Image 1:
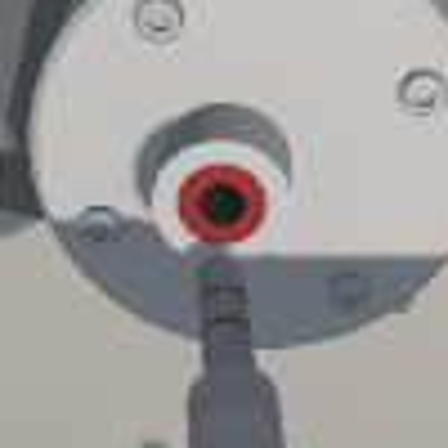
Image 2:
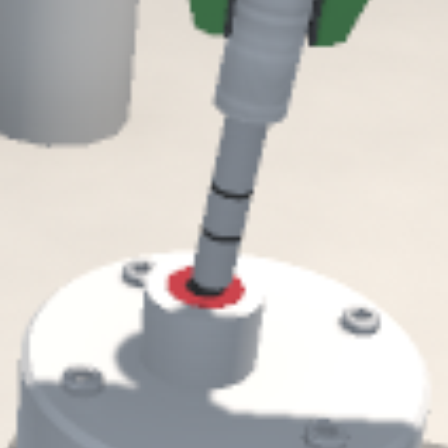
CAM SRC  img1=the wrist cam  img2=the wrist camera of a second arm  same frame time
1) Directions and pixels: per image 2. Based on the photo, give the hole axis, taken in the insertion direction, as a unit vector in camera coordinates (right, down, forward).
[-0.08, 0.84, 0.54]
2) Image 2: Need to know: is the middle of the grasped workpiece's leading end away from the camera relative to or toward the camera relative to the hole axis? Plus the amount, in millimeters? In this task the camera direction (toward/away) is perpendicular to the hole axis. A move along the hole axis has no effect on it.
7.3 mm toward
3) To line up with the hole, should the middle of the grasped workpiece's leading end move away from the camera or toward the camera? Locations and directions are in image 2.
away
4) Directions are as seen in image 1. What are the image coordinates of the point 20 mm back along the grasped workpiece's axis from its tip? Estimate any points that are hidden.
(228, 353)
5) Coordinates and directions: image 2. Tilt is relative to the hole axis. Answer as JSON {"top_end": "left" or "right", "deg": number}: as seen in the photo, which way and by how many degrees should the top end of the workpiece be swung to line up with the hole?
{"top_end": "left", "deg": 5}
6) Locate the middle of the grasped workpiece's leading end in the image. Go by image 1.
(220, 271)
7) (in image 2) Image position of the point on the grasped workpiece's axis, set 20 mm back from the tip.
(236, 168)
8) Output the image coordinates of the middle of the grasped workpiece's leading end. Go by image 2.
(210, 282)
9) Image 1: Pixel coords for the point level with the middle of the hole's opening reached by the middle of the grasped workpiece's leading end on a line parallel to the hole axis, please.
(221, 251)
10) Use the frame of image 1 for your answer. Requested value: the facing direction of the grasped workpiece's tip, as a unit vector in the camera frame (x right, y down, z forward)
[-0.08, -0.43, 0.90]
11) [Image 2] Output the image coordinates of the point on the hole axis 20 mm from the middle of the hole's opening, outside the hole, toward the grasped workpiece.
(218, 175)
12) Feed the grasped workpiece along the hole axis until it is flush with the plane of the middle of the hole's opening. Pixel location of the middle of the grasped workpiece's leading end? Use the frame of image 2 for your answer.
(206, 312)
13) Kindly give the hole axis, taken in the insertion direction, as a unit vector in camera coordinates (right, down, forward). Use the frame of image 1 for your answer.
[0.00, -0.43, 0.90]
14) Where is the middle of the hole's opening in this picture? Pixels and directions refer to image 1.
(222, 204)
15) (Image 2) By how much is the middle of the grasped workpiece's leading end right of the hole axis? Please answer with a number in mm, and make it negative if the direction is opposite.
0.7
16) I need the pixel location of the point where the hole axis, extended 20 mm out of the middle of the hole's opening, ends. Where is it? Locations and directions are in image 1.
(215, 278)
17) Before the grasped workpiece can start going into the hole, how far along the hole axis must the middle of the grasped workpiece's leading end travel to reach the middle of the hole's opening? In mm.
5.5 mm
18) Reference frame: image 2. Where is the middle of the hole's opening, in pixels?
(205, 286)
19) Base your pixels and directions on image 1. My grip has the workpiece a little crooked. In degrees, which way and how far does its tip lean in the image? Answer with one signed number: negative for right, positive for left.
5°
